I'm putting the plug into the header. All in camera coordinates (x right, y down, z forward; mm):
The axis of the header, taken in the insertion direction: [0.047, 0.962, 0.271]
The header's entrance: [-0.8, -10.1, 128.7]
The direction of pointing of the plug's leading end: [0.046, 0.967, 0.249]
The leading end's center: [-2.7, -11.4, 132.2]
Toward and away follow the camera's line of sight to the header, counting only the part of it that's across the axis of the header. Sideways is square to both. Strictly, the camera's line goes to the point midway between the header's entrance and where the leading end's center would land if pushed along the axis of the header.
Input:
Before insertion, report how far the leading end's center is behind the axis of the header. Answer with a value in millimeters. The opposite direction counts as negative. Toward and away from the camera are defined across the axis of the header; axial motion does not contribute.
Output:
3.8
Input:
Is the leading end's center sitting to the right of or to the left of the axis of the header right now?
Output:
left
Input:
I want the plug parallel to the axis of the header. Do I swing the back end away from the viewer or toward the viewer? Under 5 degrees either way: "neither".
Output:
neither
